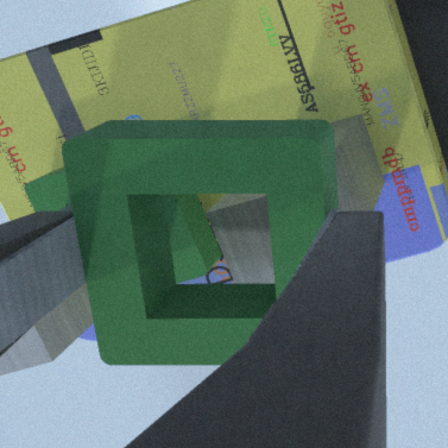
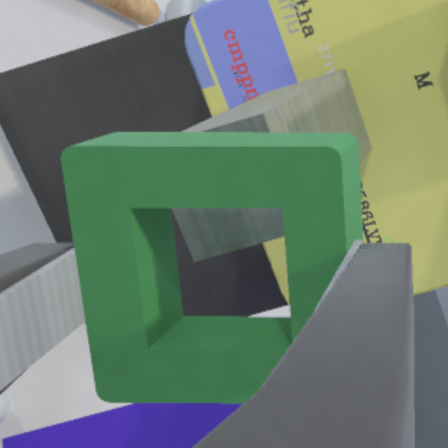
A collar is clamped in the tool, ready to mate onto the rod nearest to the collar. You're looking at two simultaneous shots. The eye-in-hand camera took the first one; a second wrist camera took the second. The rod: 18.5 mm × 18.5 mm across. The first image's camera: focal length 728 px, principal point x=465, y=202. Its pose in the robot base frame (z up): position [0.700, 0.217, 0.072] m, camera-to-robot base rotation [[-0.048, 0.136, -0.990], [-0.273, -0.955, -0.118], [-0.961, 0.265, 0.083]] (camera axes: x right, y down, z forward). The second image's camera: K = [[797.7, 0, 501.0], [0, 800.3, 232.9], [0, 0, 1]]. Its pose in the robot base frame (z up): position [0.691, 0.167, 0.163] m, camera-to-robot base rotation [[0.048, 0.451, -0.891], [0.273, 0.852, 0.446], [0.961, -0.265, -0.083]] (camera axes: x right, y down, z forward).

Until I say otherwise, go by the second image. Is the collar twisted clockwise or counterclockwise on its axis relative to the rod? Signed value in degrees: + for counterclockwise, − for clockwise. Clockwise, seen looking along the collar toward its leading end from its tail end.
-16
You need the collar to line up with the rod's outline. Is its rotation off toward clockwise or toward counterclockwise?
It's off toward clockwise.
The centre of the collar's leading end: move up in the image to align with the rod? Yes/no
yes
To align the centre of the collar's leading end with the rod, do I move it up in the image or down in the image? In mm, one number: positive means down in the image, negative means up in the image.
-6.9
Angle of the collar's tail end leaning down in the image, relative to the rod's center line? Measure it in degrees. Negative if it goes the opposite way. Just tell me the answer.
-2
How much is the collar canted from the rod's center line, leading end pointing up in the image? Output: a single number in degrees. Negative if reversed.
-2
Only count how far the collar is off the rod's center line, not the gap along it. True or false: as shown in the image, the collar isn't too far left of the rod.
True
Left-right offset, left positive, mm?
-4.5 mm
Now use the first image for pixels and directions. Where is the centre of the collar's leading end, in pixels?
x=229, y=228
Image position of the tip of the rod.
x=276, y=248
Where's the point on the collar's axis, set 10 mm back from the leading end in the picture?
x=208, y=253
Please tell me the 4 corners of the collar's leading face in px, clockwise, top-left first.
x=100, y=119, x=333, y=119, x=346, y=325, x=134, y=326
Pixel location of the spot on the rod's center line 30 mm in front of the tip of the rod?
x=220, y=329
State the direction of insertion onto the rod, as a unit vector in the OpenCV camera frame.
[0.00, -0.30, 0.95]
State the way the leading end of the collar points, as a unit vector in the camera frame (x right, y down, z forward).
[-0.01, -0.33, 0.95]
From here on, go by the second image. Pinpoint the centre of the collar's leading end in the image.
x=243, y=253
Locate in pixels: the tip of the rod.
x=227, y=189
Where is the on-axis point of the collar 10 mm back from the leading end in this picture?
x=218, y=276
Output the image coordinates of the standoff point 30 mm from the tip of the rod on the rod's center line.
x=141, y=254
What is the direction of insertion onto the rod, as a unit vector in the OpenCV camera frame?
[0.00, -0.30, 0.95]
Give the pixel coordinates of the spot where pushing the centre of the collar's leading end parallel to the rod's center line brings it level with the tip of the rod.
x=261, y=233
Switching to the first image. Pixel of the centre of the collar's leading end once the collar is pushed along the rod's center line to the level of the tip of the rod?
x=246, y=209
